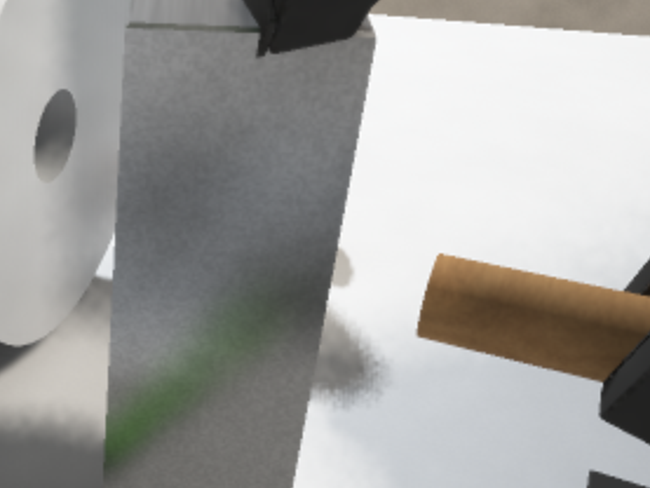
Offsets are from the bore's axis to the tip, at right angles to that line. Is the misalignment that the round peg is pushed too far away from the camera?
Yes

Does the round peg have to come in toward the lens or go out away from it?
in

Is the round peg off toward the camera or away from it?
away

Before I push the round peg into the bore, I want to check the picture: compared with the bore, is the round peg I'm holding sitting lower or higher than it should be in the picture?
lower
